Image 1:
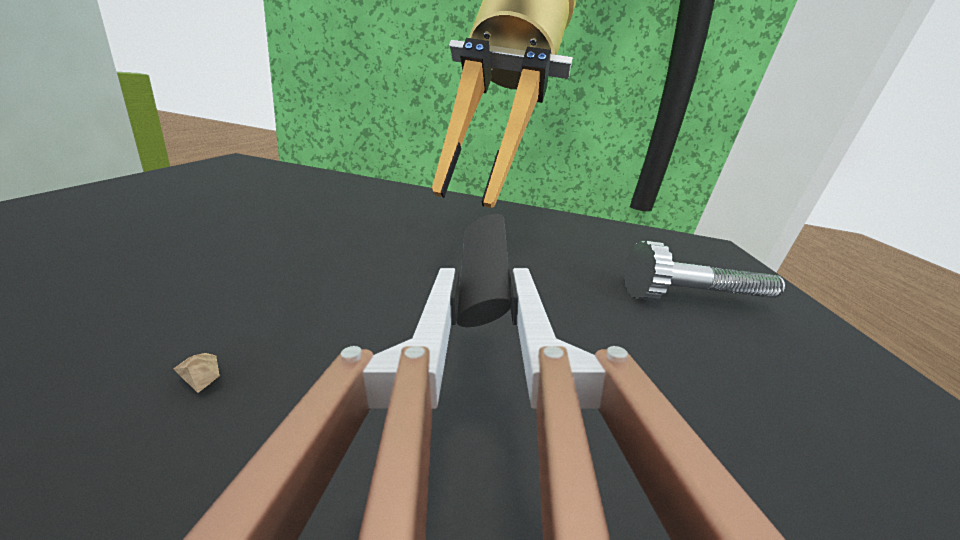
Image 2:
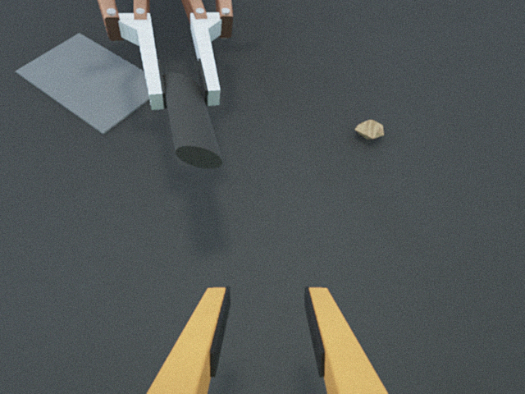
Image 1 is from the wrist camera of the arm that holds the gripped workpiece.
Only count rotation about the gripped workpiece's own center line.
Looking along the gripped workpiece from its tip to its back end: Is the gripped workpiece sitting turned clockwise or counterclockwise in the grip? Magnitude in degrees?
clockwise, 30°
